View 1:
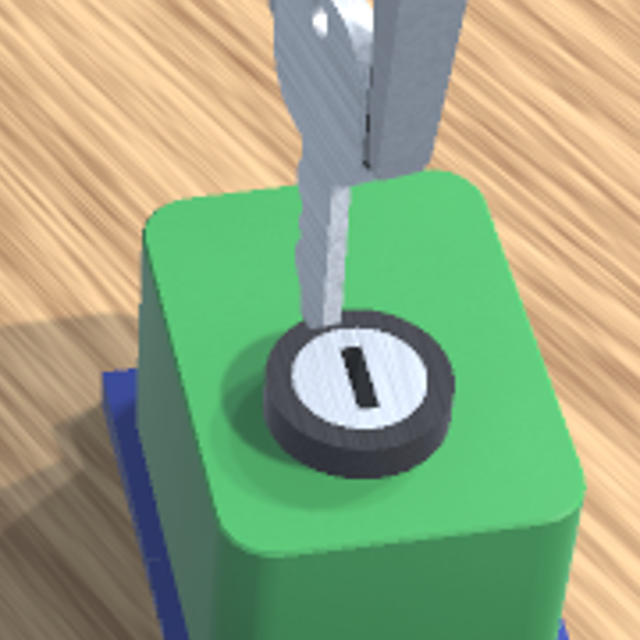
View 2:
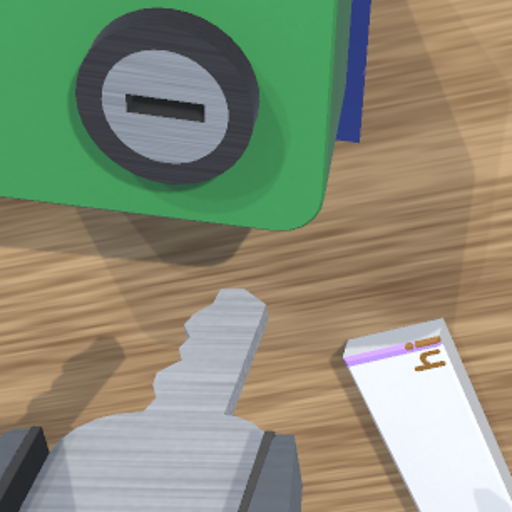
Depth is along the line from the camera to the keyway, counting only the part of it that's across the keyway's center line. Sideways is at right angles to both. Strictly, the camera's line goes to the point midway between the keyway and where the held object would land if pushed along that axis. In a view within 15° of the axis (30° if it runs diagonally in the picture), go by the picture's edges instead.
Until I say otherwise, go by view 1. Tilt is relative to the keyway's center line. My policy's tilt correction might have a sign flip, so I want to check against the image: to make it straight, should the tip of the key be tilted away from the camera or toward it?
The tip should be tilted away from the camera.
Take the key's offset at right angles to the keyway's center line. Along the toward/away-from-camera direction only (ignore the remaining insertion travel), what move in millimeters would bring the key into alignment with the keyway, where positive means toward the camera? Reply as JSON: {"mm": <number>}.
{"mm": -14}
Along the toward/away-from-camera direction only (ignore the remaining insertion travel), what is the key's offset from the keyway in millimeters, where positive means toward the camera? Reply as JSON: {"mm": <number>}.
{"mm": 14}
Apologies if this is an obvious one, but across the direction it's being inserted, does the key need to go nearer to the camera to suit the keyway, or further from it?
further
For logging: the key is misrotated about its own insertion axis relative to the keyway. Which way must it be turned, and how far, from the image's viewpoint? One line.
clockwise 10 degrees
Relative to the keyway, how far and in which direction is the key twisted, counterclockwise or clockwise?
It's twisted 10° counterclockwise.
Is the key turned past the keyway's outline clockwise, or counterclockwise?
counterclockwise
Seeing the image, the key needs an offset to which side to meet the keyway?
The right
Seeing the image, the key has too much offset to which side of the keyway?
The left
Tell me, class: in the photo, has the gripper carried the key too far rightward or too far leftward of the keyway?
It has carried it too far leftward.
